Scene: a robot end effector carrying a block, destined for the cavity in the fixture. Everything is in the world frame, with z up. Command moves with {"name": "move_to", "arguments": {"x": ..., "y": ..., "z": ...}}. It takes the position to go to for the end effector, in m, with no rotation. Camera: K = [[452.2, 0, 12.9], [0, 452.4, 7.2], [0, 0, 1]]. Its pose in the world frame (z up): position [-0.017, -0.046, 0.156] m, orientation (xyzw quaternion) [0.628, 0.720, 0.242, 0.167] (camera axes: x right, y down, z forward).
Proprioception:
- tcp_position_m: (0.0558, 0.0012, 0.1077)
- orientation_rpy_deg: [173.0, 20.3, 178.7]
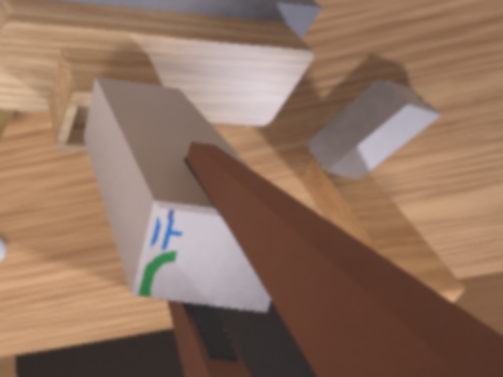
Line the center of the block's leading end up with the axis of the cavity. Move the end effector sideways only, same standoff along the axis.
{"name": "move_to", "arguments": {"x": 0.0686, "y": 0.0011, "z": 0.1077}}
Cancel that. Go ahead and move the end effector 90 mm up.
{"name": "move_to", "arguments": {"x": 0.0558, "y": 0.0012, "z": 0.1977}}
